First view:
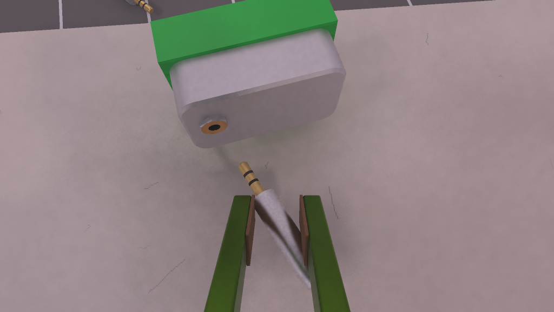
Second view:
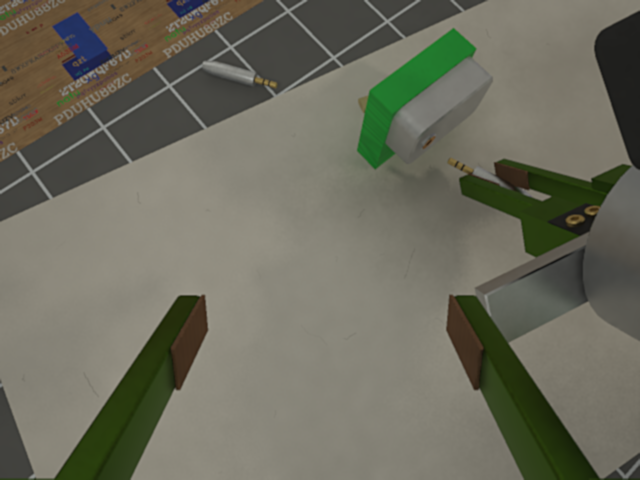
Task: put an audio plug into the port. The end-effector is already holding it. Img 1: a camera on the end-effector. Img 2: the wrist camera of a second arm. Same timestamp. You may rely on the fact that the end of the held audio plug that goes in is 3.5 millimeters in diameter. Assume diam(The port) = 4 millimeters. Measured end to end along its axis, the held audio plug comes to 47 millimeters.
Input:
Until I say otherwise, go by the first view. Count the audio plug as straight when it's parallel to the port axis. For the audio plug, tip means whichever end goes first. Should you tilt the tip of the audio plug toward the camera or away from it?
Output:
toward
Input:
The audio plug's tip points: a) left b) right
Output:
a
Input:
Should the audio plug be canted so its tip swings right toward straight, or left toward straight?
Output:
Right
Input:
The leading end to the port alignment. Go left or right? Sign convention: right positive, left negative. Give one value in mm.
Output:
-6
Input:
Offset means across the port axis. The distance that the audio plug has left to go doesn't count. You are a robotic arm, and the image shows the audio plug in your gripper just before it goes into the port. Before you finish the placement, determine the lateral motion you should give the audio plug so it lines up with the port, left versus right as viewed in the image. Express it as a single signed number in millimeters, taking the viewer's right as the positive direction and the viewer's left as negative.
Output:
-6 mm
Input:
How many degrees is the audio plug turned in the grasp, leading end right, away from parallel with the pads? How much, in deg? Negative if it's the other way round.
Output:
-31
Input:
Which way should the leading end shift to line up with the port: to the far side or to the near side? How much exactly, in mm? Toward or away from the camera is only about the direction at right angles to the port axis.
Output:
8 mm to the near side
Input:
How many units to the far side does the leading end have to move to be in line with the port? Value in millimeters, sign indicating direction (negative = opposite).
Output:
-8
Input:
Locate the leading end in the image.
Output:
(242, 163)
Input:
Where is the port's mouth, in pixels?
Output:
(214, 127)
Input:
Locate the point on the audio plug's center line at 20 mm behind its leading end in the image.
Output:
(272, 212)
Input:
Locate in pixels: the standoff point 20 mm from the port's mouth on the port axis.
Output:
(227, 183)
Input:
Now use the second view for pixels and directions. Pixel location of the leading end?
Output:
(448, 160)
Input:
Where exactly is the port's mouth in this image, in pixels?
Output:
(428, 142)
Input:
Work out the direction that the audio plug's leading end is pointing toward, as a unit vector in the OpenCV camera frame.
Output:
[-0.84, -0.50, 0.22]
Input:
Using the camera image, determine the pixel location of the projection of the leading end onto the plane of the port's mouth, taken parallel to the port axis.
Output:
(432, 144)
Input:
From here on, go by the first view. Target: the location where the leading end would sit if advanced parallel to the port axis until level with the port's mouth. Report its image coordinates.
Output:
(234, 134)
